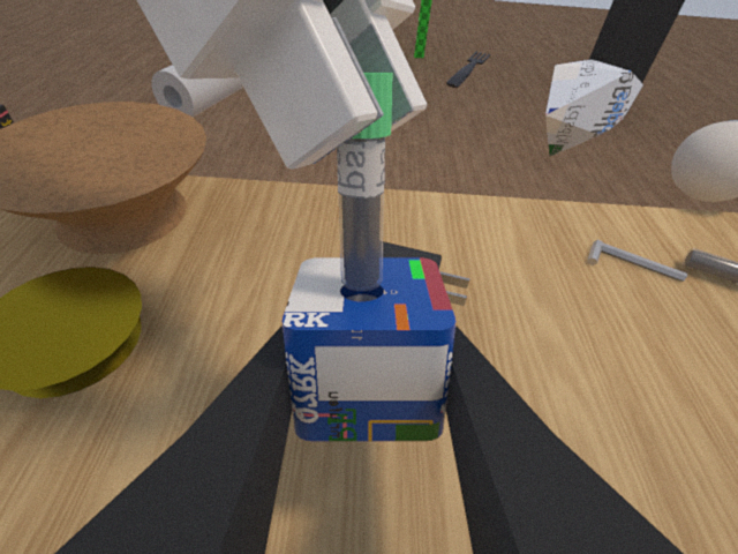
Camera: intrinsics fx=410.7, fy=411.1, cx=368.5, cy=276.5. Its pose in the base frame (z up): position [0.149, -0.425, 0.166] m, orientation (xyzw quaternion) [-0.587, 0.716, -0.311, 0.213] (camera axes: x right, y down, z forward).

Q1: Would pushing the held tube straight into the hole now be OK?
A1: Yes. It's lined up and straight, so push it straight in.

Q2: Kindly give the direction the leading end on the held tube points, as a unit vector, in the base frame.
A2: [-0.33, 0.02, -0.94]

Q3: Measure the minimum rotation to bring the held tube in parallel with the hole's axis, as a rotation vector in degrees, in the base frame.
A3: [0, 0, 0]

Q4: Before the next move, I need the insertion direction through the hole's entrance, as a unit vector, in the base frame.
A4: [-0.33, 0.02, -0.94]

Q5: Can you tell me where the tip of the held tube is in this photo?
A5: x=361, y=282

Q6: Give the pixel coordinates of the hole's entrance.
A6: x=361, y=290

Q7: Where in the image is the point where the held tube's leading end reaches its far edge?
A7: x=361, y=273

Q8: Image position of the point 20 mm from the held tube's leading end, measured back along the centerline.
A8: x=361, y=217

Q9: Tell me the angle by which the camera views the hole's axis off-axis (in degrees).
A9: 61

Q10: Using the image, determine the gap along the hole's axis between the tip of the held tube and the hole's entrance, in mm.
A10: 2.8

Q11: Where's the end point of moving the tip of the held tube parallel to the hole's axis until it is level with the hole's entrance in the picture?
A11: x=361, y=290

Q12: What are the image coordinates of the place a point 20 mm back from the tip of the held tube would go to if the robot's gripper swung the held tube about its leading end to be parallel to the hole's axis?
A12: x=361, y=217

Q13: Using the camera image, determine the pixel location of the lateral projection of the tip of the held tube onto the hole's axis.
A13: x=361, y=282
